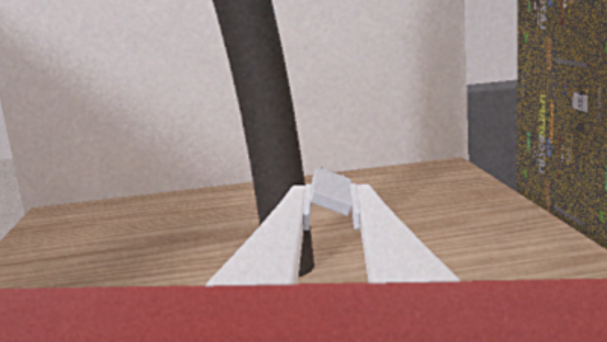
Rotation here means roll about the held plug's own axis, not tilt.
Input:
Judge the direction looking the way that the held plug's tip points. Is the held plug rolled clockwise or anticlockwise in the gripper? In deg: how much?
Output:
21.7° clockwise

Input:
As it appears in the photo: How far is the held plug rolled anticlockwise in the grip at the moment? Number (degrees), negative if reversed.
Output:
-21.7

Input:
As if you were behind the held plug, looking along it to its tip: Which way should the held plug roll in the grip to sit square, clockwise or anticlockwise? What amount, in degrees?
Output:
21.7° anticlockwise

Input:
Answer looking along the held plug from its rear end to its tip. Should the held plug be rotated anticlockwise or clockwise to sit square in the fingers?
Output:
anticlockwise
